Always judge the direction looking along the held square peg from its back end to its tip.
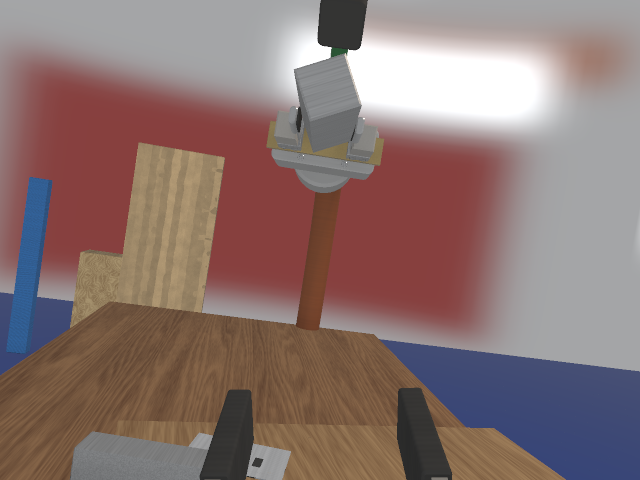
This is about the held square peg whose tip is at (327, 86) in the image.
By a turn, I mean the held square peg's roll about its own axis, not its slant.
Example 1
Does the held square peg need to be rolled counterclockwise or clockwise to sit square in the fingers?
Counterclockwise
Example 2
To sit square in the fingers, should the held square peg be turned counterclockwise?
Yes
